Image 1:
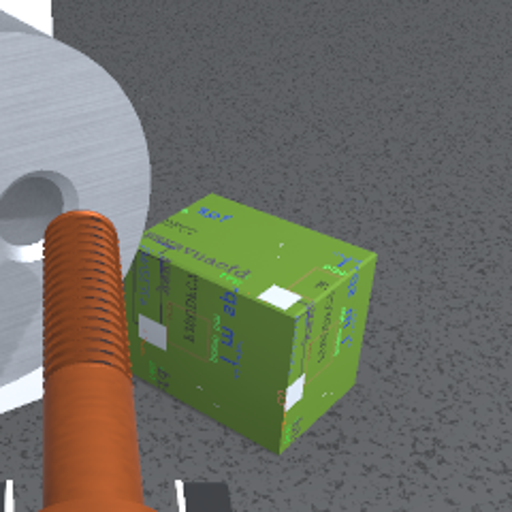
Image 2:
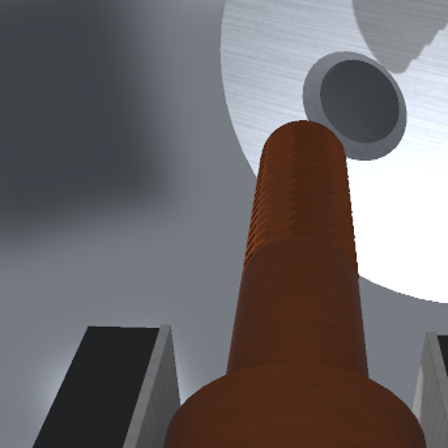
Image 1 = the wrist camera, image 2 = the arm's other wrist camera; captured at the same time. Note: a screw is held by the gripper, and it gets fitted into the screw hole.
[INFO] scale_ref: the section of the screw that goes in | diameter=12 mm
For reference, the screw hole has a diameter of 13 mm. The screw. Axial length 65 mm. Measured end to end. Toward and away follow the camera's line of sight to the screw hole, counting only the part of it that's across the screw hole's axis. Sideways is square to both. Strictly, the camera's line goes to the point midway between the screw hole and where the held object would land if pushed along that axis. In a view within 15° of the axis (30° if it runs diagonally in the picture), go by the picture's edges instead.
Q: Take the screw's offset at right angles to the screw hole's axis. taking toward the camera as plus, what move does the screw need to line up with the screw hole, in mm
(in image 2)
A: +2.4 mm
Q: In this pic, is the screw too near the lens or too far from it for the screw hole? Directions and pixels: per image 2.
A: Too far
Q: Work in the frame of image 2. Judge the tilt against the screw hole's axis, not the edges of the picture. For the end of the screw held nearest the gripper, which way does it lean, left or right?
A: right
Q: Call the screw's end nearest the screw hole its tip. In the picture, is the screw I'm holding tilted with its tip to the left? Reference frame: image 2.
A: Yes
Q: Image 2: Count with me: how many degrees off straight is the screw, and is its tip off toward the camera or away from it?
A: 26 degrees, away from the camera.
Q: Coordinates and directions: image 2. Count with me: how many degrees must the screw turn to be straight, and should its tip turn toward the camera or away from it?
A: 26 degrees, toward the camera.
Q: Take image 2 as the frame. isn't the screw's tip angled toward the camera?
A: no
